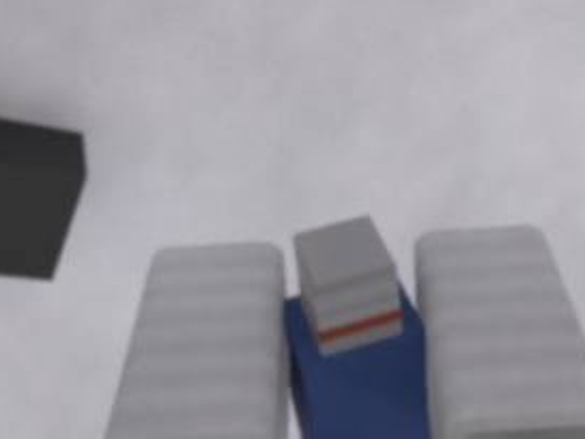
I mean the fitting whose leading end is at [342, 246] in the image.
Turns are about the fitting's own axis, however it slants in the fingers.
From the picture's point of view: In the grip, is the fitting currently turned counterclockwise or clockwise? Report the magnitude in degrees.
15° counterclockwise
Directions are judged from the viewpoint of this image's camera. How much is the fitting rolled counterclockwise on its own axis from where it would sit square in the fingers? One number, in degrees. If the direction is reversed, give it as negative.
15
